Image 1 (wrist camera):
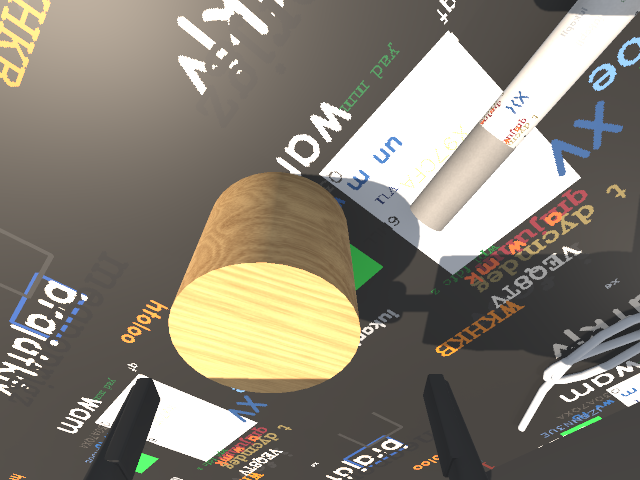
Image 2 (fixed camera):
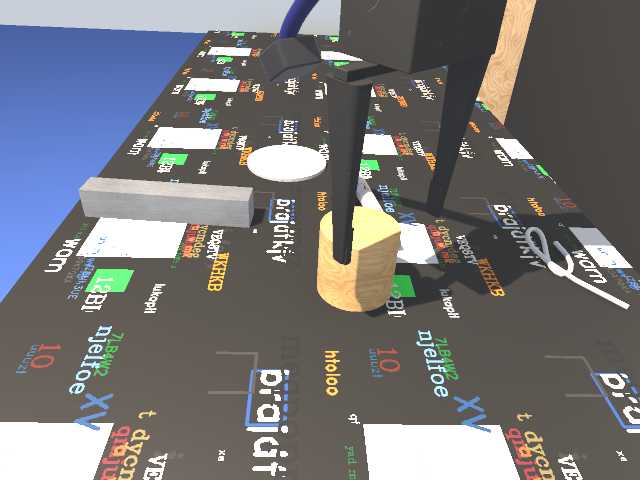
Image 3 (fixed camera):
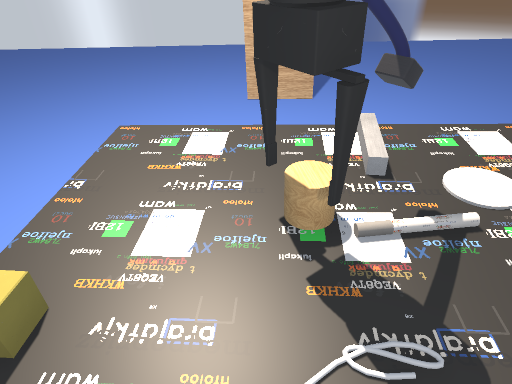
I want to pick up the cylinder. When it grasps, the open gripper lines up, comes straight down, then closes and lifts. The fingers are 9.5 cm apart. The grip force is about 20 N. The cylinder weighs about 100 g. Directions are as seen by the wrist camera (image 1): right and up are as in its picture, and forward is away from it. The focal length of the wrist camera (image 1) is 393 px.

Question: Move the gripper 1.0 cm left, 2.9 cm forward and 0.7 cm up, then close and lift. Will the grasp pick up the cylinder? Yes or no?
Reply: No

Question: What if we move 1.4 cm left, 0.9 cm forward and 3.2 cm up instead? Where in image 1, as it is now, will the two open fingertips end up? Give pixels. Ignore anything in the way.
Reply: (130, 294) and (382, 291)

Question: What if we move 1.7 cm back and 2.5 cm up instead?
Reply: (134, 328) and (439, 324)

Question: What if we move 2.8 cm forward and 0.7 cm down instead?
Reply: (184, 381) and (407, 378)

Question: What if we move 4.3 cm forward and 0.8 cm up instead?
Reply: (195, 336) and (400, 333)

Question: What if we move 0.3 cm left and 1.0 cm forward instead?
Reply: (161, 379) and (411, 375)

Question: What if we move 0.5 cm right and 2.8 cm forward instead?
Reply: (196, 363) and (419, 360)

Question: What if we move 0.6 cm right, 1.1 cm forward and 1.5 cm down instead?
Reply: (184, 416) and (432, 412)
